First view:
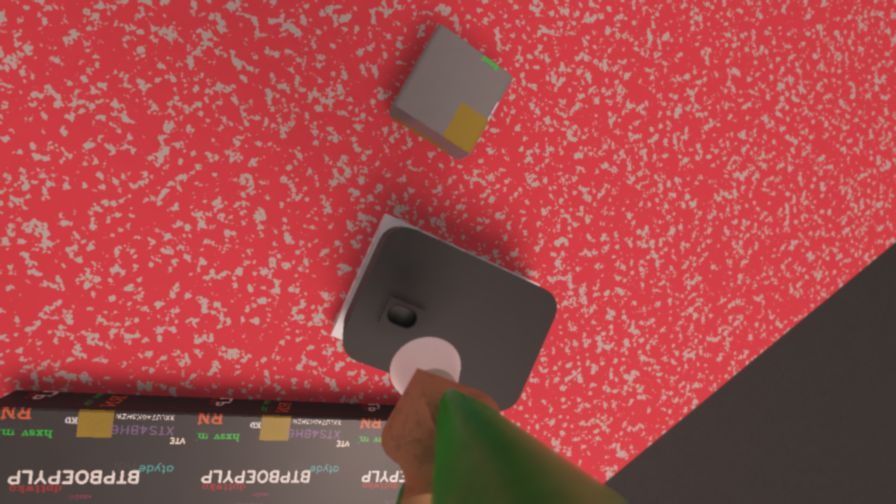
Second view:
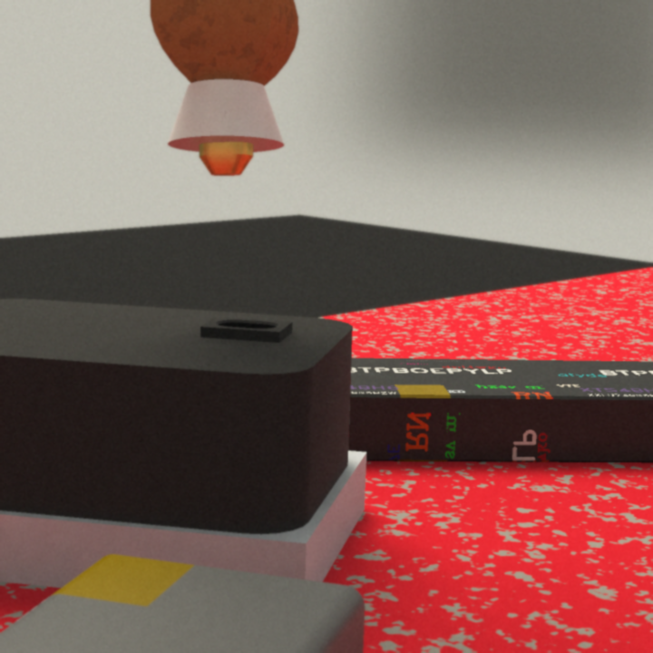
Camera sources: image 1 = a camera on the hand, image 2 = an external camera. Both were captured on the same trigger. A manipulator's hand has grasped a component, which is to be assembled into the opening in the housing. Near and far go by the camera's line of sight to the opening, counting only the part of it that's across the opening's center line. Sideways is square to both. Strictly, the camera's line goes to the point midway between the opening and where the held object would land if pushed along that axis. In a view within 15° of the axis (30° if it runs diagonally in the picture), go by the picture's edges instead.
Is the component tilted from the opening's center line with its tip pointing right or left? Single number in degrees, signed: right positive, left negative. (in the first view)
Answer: 6
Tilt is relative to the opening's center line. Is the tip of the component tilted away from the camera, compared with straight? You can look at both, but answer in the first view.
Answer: No
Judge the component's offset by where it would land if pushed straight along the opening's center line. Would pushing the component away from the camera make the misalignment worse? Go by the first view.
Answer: Yes
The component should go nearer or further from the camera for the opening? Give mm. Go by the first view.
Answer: Nearer, 7.5 mm.
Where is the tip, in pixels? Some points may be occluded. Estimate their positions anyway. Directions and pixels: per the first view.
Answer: (423, 359)
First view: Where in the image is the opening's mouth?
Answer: (402, 316)
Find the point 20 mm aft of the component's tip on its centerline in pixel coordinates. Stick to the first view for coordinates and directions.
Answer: (434, 401)
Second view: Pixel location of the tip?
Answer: (226, 174)
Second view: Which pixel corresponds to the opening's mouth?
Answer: (247, 324)
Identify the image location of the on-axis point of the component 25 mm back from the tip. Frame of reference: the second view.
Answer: (226, 34)
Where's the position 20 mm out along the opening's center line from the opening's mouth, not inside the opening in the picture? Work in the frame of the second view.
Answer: (249, 210)
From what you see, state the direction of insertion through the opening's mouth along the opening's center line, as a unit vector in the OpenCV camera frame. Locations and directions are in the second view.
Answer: [-0.03, 0.98, 0.18]
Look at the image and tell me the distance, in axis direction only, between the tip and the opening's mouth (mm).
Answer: 25.6 mm
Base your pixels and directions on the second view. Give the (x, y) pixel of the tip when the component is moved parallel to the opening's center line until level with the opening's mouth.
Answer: (223, 317)
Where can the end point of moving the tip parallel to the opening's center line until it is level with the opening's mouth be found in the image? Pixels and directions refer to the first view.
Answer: (411, 335)
